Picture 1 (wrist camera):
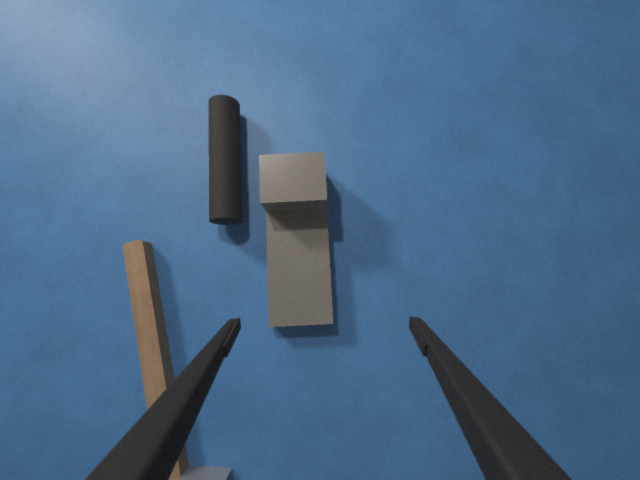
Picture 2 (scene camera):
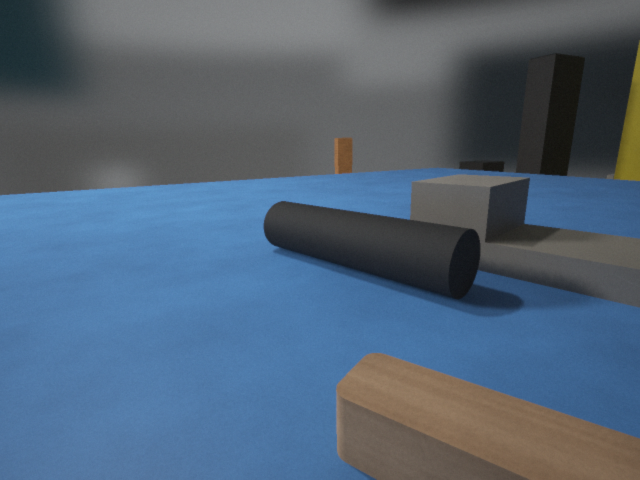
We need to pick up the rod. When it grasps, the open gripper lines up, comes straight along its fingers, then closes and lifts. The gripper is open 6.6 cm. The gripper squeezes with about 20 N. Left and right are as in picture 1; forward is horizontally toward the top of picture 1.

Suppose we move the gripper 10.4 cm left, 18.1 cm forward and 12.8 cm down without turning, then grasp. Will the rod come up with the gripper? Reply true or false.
false
